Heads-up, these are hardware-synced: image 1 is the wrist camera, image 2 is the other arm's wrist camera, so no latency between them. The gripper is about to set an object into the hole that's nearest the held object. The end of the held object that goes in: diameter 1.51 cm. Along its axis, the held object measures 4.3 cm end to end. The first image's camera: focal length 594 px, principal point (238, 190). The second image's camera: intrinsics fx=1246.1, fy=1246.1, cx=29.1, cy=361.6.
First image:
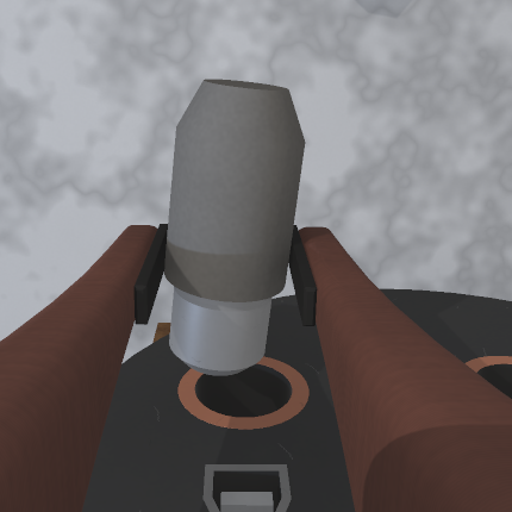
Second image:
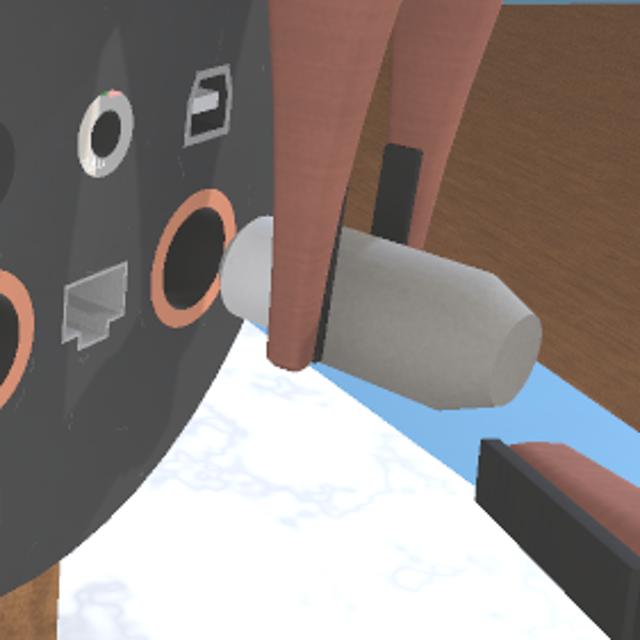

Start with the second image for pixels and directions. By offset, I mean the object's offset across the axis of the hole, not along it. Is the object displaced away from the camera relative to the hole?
Yes
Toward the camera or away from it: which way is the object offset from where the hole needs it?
Away
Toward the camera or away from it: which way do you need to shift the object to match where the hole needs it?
Toward
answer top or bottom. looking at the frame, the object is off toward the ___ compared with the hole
top
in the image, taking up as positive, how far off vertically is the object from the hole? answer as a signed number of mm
+1.7 mm
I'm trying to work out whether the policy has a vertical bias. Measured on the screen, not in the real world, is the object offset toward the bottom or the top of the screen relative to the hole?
Top
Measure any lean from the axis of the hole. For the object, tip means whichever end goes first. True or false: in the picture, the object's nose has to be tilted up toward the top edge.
False
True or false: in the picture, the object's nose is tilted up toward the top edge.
True
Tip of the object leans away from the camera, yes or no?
Yes
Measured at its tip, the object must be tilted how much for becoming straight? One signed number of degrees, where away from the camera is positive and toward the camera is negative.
-5°
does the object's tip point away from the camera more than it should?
yes
